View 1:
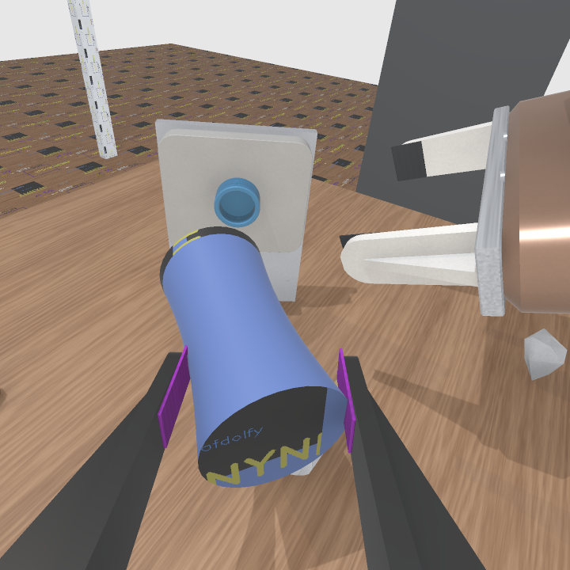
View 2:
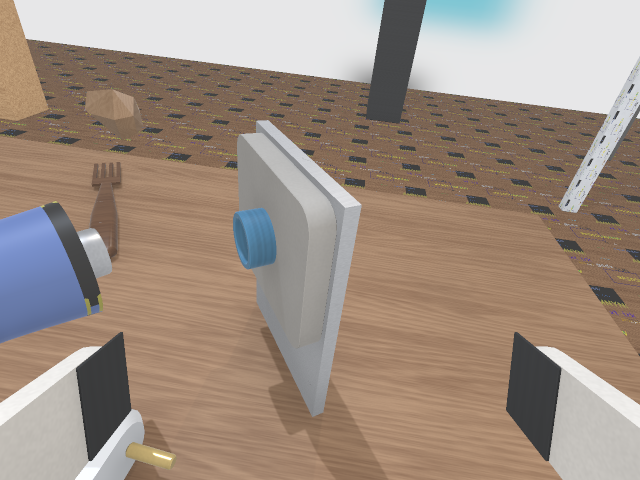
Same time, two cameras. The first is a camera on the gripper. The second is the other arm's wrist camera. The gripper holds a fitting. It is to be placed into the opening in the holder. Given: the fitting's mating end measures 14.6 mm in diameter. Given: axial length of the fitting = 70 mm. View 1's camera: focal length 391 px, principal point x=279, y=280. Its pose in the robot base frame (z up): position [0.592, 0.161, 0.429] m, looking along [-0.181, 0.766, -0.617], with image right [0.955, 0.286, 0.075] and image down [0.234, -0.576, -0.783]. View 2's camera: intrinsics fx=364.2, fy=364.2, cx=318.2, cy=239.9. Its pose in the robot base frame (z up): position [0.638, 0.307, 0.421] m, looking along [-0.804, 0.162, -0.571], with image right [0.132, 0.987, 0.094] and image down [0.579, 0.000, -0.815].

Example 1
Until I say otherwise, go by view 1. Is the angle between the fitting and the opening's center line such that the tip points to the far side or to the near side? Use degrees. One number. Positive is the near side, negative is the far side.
-4
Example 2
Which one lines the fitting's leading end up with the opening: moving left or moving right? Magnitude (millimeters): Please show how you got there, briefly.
Tip at x=208, y=261, opening at x=237, y=208
Gap along the axis ≈ 40.3 mm
Pushed straight in, it lands at x=218, y=206
Its miss has a component of 18.8 px left
Scale that way ≈ 2.38 px/mm
Offset = 18.8 / 2.38 = 7.9 mm
Answer: 7.9 mm right
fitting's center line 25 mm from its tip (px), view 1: x=226, y=307
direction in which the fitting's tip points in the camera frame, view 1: [-0.34, -0.58, 0.74]
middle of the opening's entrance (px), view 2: x=240, y=240
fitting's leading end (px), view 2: x=102, y=250
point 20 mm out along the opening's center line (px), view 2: x=177, y=253
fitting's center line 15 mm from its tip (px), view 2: x=43, y=269
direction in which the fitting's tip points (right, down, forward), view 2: [0.71, -0.32, 0.63]
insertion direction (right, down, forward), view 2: [0.89, -0.19, 0.41]
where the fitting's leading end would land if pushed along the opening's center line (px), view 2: x=234, y=227
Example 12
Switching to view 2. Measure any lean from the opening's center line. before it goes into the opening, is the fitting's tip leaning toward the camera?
no
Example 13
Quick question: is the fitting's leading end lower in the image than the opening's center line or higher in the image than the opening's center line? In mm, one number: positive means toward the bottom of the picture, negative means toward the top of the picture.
-4.9
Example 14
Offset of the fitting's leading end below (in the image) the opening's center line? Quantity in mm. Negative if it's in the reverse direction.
-4.9
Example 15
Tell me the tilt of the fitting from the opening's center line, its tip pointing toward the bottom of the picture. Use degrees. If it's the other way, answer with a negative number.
-9
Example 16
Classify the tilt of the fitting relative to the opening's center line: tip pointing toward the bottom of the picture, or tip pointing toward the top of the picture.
up
